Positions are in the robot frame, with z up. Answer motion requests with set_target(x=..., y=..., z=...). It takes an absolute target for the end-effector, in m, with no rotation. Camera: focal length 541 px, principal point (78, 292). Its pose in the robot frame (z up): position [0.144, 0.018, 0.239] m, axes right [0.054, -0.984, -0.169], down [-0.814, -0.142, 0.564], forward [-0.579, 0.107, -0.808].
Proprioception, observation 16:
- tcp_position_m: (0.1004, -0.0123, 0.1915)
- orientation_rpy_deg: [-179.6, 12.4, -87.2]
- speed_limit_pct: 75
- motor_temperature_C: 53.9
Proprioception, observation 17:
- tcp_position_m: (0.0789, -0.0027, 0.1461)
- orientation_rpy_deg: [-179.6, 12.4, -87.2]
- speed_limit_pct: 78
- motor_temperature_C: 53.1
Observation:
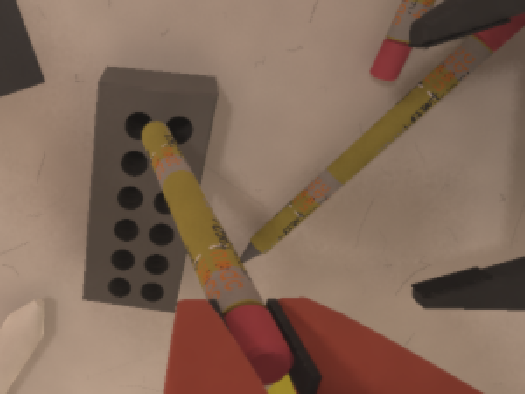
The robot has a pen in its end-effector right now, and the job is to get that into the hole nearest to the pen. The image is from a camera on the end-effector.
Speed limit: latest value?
78%
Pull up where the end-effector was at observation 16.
(0.1004, -0.0123, 0.1915)
